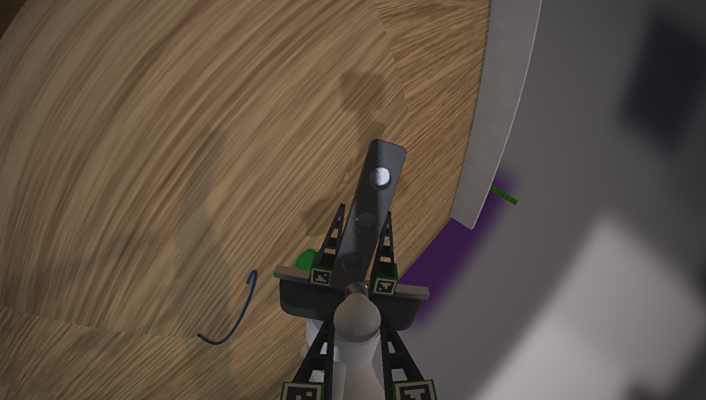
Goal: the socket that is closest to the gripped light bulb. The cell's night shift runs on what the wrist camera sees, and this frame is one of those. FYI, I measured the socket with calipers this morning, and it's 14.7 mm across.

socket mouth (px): [353, 264]
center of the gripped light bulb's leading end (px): [356, 290]
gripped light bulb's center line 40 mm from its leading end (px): [357, 333]
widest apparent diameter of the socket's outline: 21 px
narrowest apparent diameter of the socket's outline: 19 px
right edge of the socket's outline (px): [363, 264]
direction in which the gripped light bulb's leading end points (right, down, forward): [0.00, -0.26, 0.97]
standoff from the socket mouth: 26.4 mm
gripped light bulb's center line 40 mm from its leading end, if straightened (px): [357, 330]
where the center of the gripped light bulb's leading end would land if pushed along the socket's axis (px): [356, 270]

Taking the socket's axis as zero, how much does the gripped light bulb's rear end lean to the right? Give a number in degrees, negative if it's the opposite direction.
0

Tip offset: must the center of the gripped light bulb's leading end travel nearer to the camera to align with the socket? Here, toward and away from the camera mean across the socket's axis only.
yes

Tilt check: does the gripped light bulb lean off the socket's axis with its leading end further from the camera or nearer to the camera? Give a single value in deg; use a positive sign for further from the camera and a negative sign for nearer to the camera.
-2

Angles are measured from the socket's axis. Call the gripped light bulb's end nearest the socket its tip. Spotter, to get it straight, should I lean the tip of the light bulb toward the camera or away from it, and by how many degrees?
Away from the camera, 2°
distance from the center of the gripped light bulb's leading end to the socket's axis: 5.5 mm
